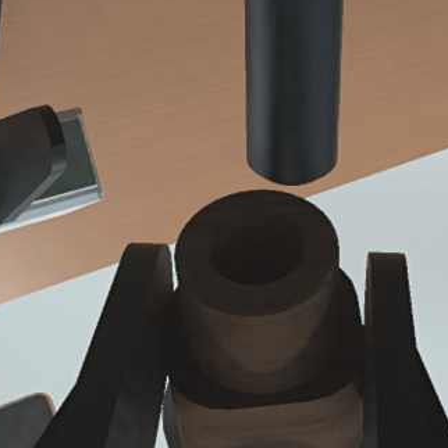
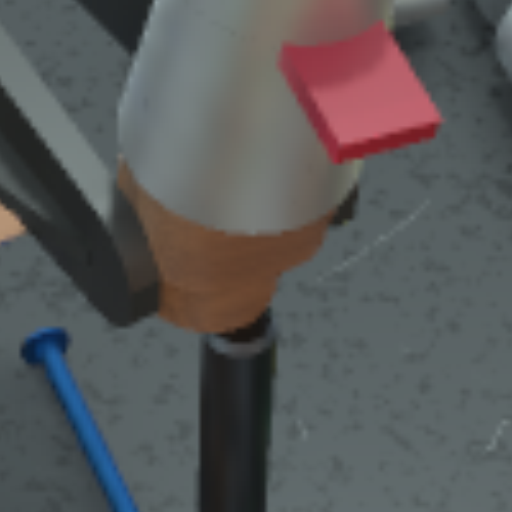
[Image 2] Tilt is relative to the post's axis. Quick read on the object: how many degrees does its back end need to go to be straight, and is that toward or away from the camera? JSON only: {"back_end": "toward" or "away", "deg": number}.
{"back_end": "away", "deg": 6}
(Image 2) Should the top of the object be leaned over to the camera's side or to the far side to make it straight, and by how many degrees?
To the far side, 6 degrees.
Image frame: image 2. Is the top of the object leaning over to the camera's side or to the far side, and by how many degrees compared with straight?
To the camera's side, 6 degrees.
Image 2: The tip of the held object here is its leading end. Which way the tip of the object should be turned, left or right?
It should be turned to the right.
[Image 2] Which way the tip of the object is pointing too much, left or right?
It points too much to the left.
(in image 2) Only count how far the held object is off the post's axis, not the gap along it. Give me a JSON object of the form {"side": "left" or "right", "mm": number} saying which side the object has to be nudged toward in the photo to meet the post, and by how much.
{"side": "right", "mm": 4.3}
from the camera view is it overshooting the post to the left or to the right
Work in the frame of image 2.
to the left
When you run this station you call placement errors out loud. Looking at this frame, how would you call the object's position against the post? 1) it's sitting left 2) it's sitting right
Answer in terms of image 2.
1
